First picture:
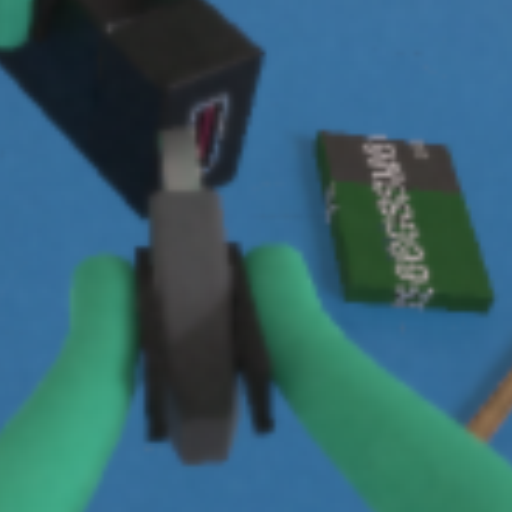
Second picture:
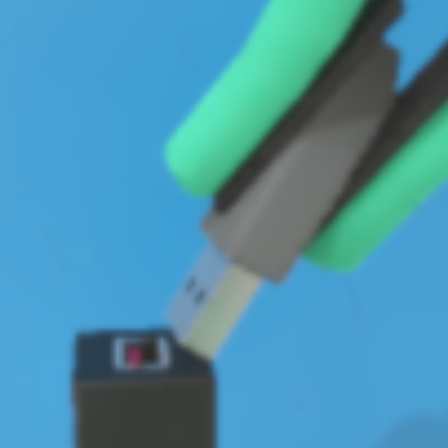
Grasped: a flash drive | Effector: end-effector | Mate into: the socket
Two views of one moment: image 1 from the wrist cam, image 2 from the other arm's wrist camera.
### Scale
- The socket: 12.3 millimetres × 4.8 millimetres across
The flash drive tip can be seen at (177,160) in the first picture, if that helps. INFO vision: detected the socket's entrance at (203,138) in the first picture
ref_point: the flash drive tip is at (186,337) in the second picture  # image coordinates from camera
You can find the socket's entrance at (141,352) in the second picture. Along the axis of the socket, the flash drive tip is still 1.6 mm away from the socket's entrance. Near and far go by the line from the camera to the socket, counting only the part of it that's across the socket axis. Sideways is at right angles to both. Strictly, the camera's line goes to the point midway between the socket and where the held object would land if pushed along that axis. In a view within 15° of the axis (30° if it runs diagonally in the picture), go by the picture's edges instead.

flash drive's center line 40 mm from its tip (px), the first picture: (202,416)
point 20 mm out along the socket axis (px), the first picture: (300,234)
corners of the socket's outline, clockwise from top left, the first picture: (196,110), (224,98), (210,165), (182,177)
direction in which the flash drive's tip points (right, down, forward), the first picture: [-0.02, -0.68, 0.73]
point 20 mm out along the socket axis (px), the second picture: (135,193)
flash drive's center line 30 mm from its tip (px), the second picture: (315,131)
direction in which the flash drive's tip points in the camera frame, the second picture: [-0.50, 0.82, 0.30]
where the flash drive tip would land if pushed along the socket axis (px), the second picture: (186,350)
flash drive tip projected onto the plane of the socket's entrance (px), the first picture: (170,153)
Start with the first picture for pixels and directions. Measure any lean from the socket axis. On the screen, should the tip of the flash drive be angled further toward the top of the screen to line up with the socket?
No
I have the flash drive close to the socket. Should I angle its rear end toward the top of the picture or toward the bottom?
Top
